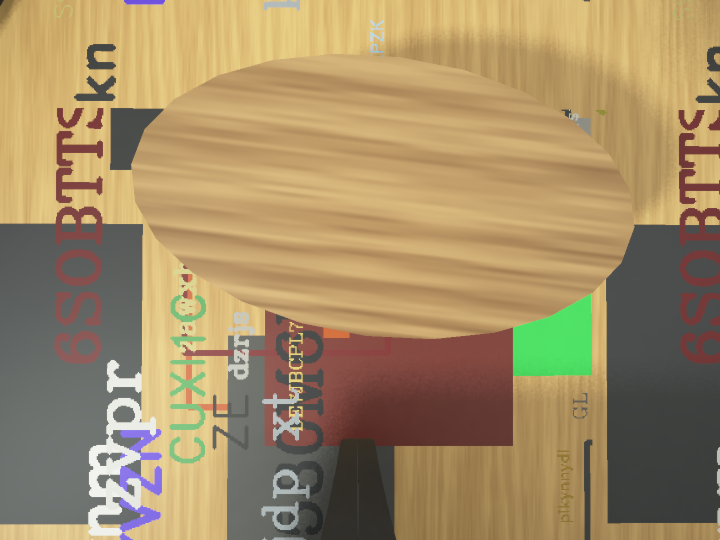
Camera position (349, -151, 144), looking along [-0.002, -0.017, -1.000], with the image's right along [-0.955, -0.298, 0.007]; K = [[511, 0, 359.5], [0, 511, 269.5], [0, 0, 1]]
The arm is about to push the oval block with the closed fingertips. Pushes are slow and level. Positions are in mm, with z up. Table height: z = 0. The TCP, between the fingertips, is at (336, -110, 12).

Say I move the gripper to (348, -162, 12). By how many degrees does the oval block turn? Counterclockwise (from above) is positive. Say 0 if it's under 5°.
0
